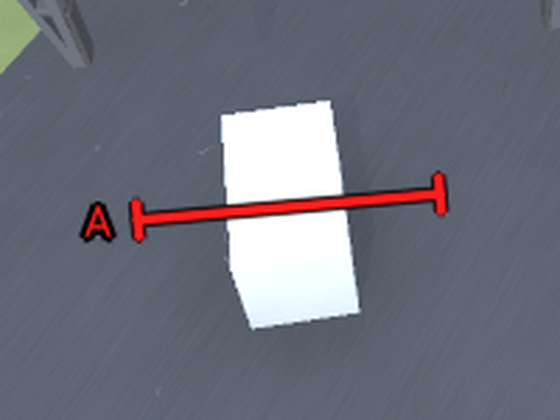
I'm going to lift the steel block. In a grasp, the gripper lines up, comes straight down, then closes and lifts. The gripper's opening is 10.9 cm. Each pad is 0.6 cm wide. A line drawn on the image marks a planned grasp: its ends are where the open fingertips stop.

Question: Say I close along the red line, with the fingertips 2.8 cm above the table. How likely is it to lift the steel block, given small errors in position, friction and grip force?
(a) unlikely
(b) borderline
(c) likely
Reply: c
